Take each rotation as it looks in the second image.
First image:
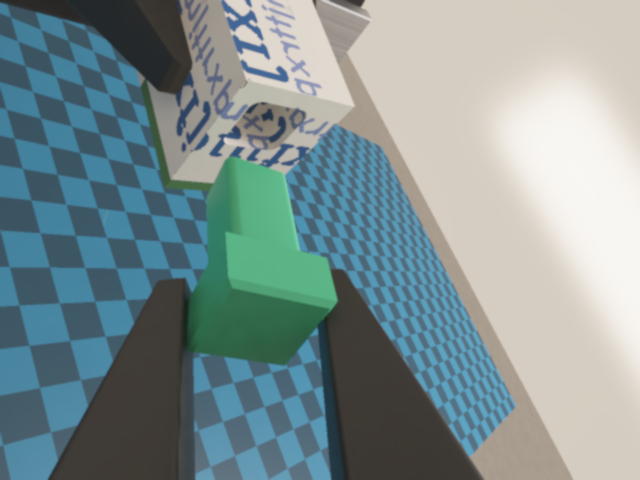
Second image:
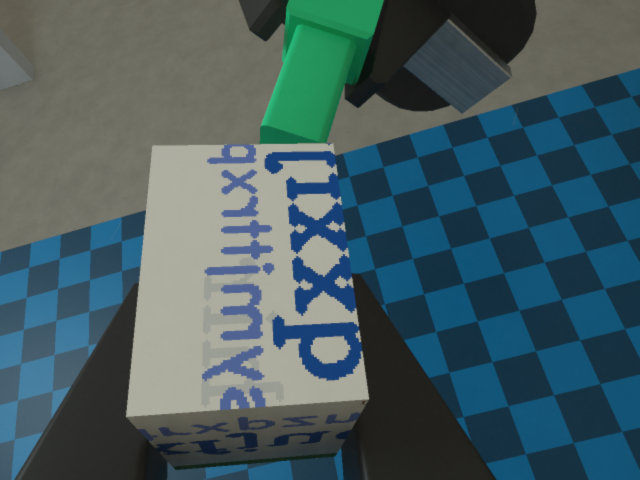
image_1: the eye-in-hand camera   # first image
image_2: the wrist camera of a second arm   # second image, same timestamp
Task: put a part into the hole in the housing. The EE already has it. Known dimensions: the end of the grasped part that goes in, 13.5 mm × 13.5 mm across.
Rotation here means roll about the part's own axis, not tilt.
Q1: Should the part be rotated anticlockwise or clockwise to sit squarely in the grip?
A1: Clockwise
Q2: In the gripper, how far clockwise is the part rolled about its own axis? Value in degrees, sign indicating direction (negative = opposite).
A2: -26
